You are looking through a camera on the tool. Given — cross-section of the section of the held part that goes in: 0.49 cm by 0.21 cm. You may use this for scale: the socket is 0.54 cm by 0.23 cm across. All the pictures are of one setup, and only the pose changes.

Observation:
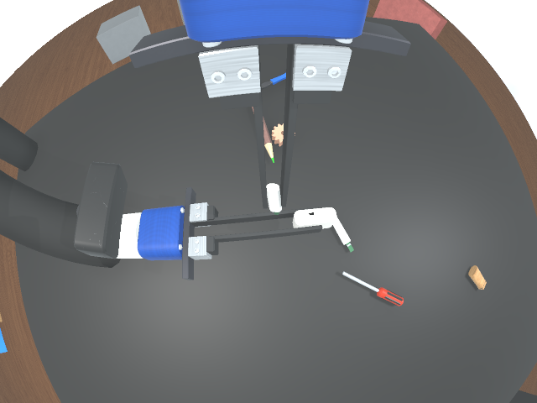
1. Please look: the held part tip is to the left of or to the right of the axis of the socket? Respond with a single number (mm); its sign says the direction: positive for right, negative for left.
-27.8
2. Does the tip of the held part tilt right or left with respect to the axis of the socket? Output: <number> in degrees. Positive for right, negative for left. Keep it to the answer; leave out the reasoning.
4
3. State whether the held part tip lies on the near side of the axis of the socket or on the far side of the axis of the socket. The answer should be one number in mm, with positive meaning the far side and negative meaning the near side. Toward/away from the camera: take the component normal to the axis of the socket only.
-10.3
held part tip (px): [276, 213]

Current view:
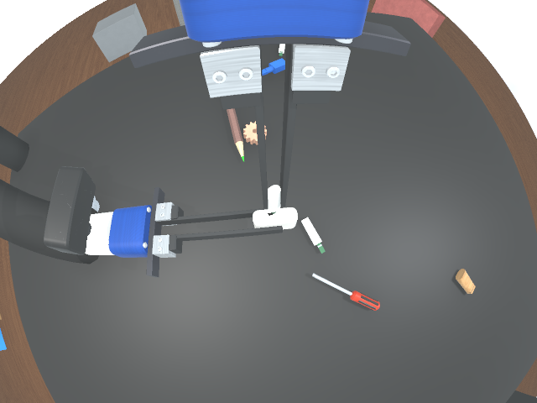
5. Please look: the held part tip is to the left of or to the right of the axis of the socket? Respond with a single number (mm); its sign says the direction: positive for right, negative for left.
2.9
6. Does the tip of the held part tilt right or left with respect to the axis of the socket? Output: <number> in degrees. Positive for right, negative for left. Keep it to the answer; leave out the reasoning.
1
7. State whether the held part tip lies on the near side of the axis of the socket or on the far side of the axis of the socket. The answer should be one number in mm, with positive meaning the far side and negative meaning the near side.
-0.3
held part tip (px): [274, 212]

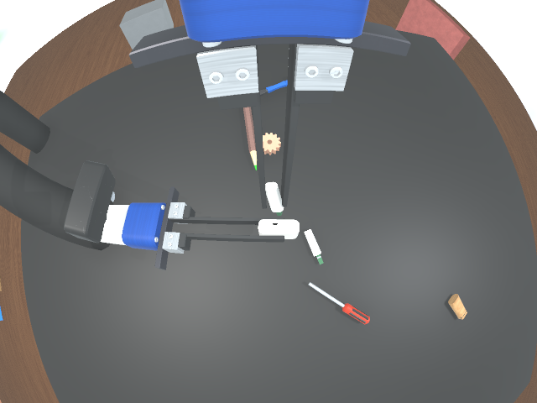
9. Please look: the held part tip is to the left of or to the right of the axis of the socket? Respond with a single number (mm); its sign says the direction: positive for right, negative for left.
3.2
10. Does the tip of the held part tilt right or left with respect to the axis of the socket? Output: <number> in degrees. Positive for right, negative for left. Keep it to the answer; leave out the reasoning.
9
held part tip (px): [279, 214]
